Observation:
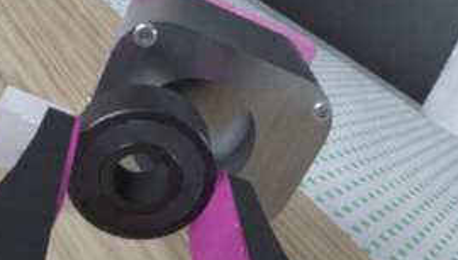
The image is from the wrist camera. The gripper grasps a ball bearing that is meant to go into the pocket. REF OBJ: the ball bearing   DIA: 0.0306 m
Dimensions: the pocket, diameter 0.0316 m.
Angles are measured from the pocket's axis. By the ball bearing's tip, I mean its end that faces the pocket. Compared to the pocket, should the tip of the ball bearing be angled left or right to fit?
Right.

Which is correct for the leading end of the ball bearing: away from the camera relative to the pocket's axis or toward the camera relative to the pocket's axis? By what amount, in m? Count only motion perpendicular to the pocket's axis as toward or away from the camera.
0.0041 m toward

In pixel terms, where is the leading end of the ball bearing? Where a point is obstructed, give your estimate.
x=140, y=149

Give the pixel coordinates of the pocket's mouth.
x=192, y=137

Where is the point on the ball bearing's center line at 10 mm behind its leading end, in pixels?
x=140, y=171

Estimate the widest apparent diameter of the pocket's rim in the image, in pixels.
128

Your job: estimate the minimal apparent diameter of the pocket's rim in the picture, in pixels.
113

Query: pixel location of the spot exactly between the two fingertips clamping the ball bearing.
x=137, y=175

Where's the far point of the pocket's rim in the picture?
x=187, y=191

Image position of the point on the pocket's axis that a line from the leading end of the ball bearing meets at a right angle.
x=192, y=168

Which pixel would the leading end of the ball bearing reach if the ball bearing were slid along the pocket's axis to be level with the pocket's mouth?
x=144, y=119
